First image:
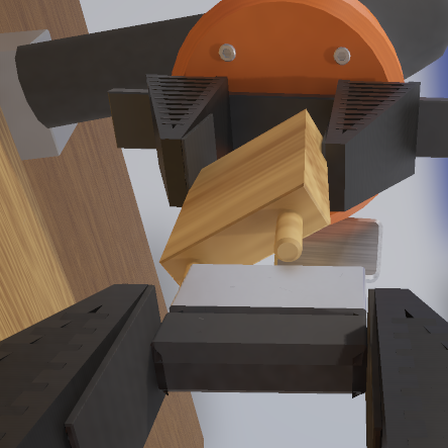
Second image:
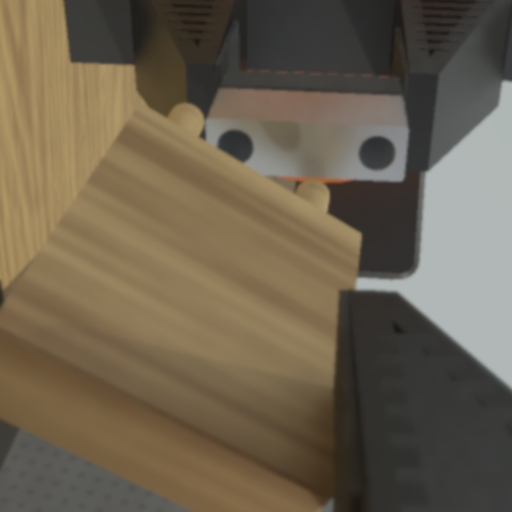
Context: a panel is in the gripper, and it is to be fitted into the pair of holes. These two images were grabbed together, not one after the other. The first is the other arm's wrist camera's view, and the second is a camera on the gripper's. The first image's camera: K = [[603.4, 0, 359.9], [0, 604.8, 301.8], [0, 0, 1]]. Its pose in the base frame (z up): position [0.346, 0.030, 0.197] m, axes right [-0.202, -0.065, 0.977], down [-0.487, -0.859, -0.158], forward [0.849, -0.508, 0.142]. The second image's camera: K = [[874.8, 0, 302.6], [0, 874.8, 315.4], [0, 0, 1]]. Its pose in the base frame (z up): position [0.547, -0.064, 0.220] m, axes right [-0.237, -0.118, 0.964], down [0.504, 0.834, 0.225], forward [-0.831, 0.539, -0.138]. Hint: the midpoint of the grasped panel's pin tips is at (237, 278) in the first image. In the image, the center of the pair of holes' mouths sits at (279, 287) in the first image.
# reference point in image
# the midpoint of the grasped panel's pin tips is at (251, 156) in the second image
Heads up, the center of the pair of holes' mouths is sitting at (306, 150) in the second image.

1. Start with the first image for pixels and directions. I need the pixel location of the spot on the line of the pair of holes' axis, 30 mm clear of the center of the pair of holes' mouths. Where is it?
(294, 216)
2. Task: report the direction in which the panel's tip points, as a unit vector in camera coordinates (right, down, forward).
[0.07, 0.55, -0.83]
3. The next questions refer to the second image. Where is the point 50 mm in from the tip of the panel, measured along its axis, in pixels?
(167, 391)
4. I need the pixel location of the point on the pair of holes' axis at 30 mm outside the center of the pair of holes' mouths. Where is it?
(295, 252)
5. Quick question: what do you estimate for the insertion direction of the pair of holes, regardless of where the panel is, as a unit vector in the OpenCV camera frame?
[0.04, -0.54, 0.84]
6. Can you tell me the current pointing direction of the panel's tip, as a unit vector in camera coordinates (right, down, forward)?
[0.11, -0.58, 0.81]
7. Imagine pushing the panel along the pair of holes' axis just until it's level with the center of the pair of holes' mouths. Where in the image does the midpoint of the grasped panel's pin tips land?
(253, 147)
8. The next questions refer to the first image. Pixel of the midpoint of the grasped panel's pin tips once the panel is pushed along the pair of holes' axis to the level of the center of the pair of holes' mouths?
(234, 286)
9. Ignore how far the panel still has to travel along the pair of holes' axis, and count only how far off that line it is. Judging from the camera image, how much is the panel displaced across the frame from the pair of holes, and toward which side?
7.0 mm toward the left
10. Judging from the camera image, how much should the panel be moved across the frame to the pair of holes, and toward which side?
7.0 mm toward the right
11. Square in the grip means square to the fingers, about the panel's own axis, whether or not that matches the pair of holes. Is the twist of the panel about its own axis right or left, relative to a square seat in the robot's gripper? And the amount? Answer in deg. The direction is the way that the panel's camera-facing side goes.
left, 29 deg
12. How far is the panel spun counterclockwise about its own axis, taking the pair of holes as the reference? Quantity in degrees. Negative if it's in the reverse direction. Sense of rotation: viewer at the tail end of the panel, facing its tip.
-30
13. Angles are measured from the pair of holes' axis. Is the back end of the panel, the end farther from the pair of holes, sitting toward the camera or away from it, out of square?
Toward the camera
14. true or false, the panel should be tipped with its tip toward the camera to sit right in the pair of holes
true
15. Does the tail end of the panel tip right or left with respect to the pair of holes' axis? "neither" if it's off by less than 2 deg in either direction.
left
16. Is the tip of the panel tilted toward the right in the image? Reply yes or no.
yes
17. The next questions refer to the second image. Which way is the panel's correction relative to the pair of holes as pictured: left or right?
Right
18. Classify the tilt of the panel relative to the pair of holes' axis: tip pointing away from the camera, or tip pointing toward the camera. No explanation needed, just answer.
toward
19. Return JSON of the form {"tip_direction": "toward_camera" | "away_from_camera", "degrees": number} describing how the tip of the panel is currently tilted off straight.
{"tip_direction": "toward_camera", "degrees": 4}
